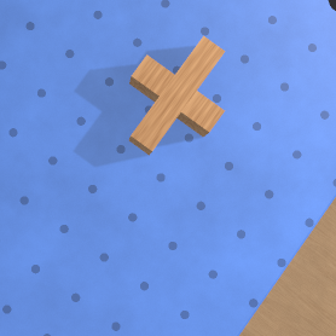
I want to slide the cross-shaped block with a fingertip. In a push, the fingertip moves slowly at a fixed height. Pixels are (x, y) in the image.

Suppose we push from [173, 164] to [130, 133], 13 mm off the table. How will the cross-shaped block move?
It slides, and turns clockwise by about 30° (seen from above).
